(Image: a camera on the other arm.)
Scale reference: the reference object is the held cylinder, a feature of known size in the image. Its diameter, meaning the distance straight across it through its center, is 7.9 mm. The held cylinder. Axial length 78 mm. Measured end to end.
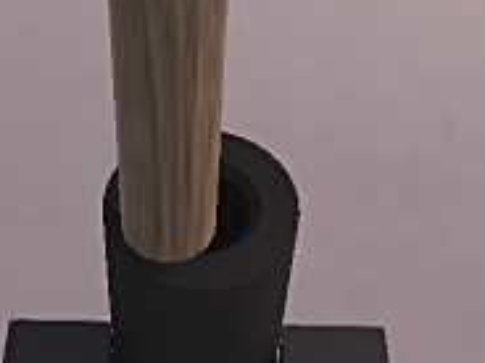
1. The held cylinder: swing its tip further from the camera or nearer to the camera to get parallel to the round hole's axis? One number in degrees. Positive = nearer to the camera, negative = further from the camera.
0
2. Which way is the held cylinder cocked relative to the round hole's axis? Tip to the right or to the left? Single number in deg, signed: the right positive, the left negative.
0
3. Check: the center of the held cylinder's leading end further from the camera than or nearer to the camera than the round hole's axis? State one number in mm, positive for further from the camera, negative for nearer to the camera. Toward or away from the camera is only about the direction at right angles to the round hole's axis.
-3.7
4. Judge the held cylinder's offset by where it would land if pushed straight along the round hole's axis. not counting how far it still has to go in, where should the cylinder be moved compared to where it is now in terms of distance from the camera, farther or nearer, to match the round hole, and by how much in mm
farther, 3.7 mm
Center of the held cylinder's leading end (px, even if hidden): x=168, y=225
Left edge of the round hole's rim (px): x=151, y=204
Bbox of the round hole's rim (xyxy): [151, 166, 251, 247]
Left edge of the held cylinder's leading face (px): x=127, y=224
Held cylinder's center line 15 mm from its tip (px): x=168, y=110
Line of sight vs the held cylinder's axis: 34°
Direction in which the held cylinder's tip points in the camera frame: [0.00, 0.62, 0.78]
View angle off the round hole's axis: 36°
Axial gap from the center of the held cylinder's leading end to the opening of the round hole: 2.1 mm
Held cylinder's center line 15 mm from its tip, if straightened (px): x=168, y=109
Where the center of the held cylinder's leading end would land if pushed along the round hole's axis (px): x=168, y=239
